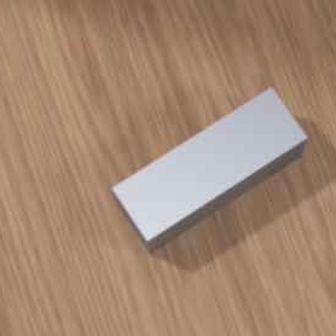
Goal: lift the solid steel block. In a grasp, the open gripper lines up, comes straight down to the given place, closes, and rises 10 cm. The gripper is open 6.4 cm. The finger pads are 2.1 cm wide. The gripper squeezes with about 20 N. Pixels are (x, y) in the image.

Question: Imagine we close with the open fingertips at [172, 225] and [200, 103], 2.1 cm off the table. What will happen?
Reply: A finger hits the solid steel block on the way in.
